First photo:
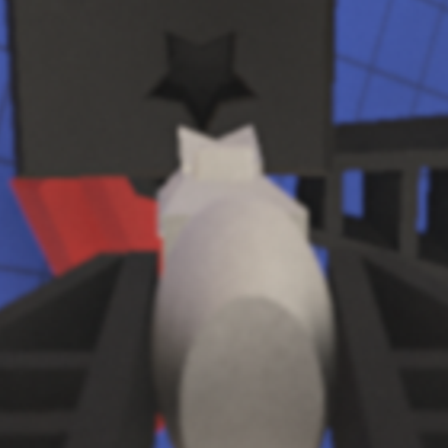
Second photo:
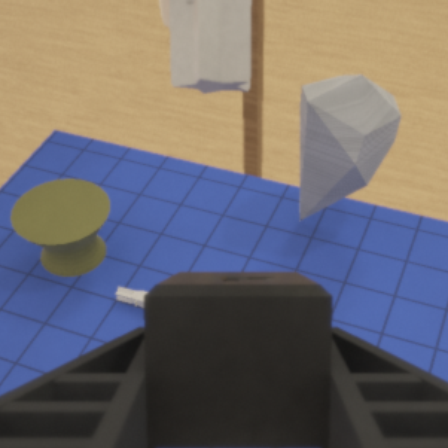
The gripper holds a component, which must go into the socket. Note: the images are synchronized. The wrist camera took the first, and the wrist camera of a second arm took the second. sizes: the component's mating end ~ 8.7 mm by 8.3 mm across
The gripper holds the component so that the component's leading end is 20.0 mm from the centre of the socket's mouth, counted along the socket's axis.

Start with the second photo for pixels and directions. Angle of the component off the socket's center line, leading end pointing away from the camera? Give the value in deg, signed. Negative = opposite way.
2

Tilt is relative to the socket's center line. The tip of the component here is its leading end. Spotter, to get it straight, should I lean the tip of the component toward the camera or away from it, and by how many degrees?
Toward the camera, 2°

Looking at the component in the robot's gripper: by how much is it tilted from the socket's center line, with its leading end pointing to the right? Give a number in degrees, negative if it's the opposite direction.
0

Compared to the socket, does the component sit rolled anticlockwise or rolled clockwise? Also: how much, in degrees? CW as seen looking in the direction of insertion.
0°

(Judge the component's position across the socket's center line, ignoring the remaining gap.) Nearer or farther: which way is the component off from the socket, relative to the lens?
Nearer

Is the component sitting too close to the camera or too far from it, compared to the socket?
Too close
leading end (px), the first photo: (215, 172)
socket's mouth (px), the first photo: (200, 80)
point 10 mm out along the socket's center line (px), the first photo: (200, 106)
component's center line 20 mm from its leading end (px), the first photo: (229, 261)
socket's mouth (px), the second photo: (240, 278)
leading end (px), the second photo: (214, 86)
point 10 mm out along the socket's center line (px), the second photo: (240, 185)
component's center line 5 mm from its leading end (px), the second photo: (214, 35)
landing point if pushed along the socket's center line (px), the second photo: (215, 278)
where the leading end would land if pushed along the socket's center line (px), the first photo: (214, 109)

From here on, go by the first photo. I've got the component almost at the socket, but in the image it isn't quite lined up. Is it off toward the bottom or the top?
bottom
